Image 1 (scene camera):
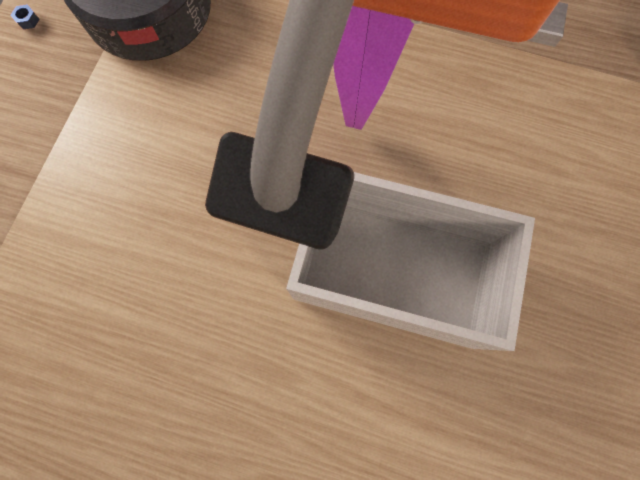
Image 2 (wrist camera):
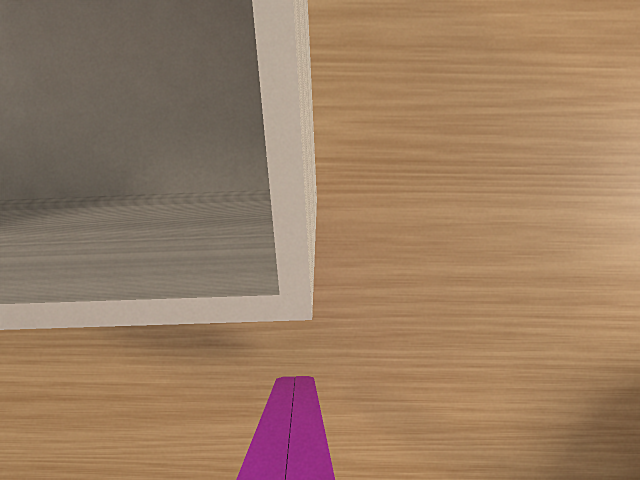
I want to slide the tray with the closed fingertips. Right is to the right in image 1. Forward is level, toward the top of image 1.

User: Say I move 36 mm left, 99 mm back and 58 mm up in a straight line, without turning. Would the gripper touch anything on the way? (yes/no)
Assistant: yes
